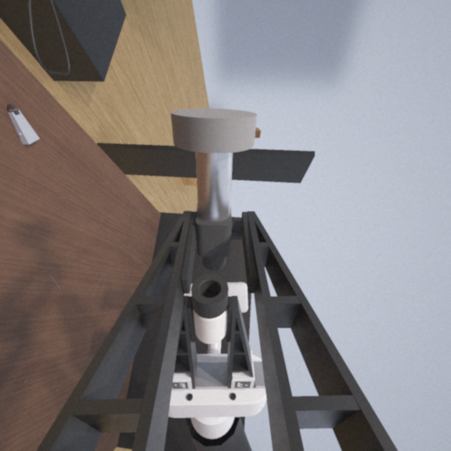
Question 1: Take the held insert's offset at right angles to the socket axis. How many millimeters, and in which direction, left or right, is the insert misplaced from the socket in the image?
2.4 mm, right
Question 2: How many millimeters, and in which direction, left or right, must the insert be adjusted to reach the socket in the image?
2.4 mm, left
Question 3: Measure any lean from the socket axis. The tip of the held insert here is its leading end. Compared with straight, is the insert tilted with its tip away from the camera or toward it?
It's tilted with its tip toward the camera.
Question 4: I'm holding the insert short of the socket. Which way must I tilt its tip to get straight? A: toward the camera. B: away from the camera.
B
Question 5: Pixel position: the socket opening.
(209, 288)
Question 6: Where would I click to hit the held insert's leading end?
(214, 262)
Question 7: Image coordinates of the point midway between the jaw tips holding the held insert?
(219, 218)
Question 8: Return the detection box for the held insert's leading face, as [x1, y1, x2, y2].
[203, 255, 224, 270]
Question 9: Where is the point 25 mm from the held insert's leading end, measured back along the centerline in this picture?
(214, 220)
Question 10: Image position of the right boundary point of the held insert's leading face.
(224, 262)
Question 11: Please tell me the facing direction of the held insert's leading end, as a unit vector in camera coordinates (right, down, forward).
[-0.03, 0.85, 0.53]
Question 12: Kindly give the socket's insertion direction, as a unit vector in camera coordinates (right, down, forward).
[-0.02, 0.81, 0.58]
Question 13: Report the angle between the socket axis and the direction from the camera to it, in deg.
39
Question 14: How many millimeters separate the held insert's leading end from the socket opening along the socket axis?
19.3 mm
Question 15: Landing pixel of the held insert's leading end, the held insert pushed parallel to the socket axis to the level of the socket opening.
(214, 287)
